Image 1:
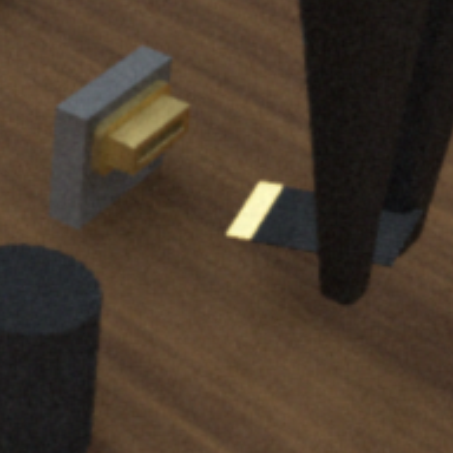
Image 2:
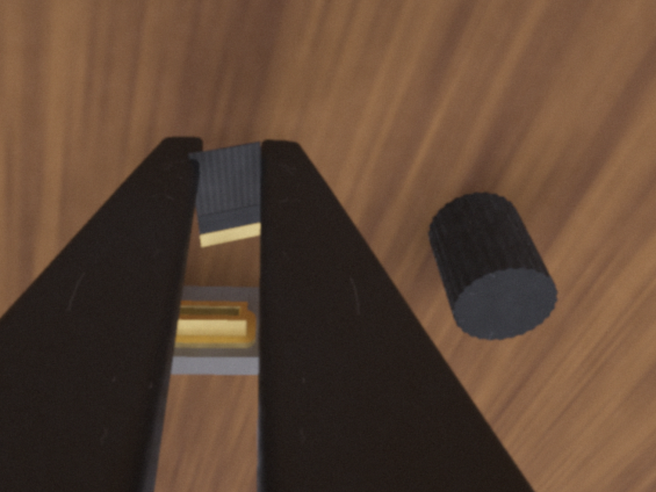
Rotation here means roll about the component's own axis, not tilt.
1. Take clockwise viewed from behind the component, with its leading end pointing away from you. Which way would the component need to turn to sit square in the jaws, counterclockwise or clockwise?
Clockwise
